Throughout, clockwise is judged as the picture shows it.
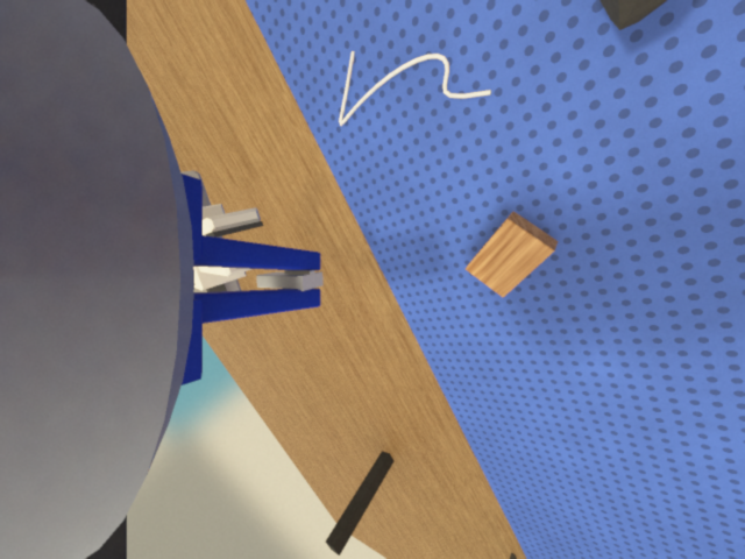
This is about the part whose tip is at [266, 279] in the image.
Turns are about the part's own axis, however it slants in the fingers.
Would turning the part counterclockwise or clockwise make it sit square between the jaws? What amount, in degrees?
7 degrees clockwise
